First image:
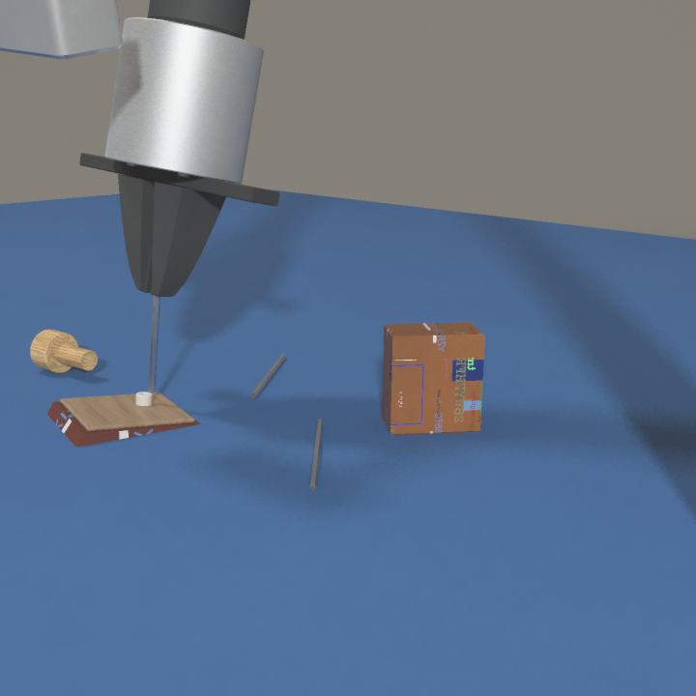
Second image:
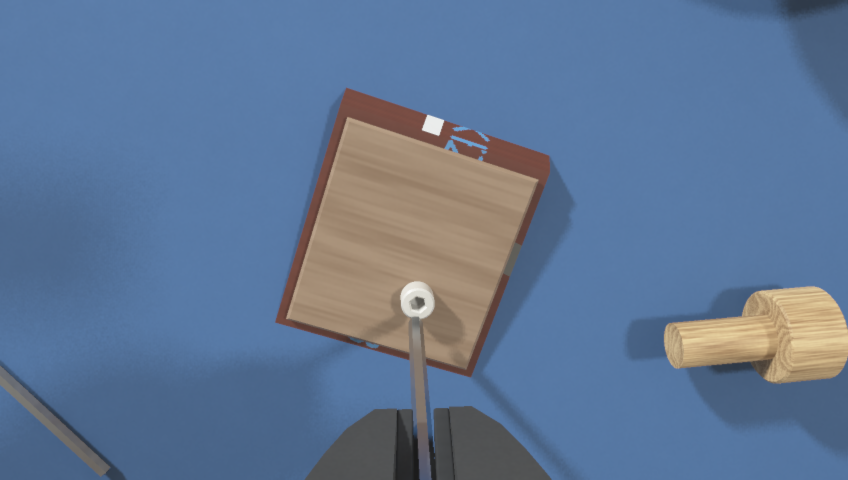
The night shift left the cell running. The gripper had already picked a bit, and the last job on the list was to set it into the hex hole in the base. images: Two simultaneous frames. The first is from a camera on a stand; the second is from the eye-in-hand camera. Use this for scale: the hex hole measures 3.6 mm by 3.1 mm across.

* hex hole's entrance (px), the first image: (144, 393)
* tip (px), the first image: (151, 390)
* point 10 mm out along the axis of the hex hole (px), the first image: (145, 372)
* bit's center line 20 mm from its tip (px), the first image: (154, 348)
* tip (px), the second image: (415, 322)
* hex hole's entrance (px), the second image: (418, 304)
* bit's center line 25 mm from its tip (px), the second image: (418, 374)
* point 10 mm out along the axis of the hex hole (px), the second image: (420, 322)
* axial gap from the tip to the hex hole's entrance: 1.1 mm
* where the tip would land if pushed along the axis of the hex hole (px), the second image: (415, 320)
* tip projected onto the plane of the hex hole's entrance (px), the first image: (151, 392)
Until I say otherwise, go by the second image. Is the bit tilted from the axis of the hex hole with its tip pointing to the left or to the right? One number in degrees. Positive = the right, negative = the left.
+1
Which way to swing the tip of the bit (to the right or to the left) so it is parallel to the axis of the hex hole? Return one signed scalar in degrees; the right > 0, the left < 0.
-1
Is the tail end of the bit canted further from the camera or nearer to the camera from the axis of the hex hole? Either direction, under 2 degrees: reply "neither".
neither
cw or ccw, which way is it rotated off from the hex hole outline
ccw
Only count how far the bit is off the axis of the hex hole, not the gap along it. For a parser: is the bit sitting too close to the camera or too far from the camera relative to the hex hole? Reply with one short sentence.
It is too far from the camera.
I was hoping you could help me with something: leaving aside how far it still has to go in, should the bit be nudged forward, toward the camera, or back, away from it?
forward
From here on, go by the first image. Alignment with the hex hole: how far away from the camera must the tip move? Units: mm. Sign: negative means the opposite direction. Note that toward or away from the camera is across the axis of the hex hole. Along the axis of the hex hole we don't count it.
-1.8
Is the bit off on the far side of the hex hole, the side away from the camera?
Yes
